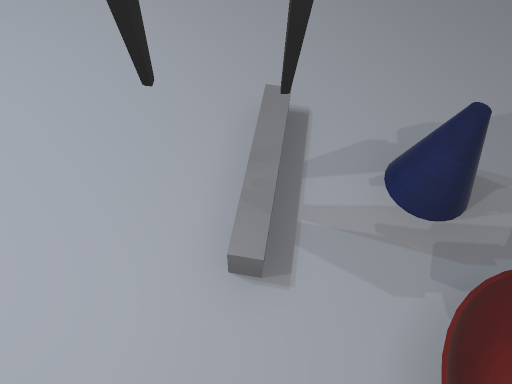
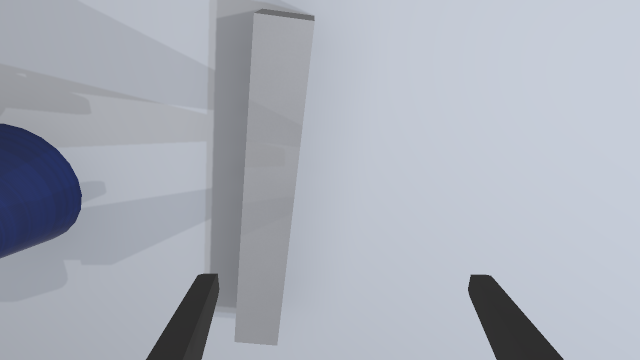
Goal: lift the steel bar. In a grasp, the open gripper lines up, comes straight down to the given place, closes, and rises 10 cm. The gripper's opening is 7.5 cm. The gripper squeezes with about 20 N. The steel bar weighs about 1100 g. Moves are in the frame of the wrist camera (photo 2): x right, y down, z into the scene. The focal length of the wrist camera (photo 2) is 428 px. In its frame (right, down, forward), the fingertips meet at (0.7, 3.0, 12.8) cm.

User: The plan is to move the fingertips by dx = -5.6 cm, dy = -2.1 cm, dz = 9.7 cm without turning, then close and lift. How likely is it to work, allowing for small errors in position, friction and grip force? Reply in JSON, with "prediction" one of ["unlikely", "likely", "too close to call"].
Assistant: {"prediction": "likely"}

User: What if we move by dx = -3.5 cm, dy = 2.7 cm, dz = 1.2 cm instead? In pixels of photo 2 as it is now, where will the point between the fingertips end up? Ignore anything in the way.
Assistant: (235, 356)

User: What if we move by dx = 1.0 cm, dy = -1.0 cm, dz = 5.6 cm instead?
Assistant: (360, 226)

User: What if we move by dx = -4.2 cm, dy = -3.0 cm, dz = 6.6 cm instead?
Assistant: (244, 180)

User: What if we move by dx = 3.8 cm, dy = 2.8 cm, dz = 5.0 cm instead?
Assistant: (427, 320)

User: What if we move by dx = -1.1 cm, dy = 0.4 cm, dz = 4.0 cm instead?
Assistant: (310, 268)

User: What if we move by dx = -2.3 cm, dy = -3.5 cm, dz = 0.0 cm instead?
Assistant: (268, 165)

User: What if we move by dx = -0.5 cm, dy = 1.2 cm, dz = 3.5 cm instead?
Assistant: (325, 292)

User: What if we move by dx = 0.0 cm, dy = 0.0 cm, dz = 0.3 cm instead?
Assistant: (344, 279)
